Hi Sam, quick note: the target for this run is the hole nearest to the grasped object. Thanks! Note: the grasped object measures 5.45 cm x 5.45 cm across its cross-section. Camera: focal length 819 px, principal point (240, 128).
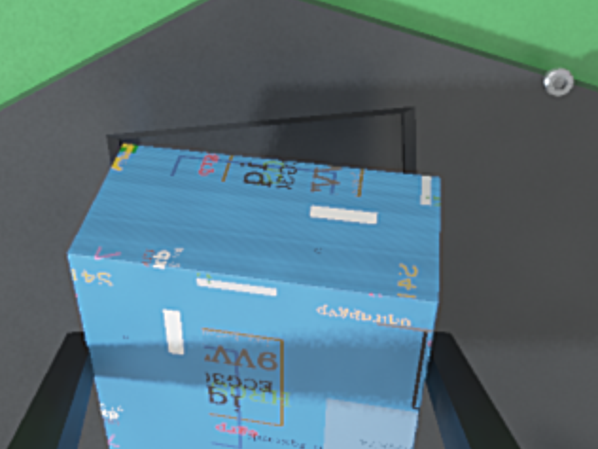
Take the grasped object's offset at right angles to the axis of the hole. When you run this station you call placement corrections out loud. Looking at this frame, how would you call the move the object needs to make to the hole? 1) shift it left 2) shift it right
1
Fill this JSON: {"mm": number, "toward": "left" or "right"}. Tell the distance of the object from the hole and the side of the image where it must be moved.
{"mm": 0.6, "toward": "left"}
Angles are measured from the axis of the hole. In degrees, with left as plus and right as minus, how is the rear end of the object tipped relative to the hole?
+13.7°
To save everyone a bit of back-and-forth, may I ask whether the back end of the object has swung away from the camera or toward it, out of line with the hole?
Away
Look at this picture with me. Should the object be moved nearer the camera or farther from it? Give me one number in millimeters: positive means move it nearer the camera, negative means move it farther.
-6.5 mm
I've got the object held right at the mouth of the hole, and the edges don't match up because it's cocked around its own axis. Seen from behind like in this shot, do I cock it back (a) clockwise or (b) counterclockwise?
b
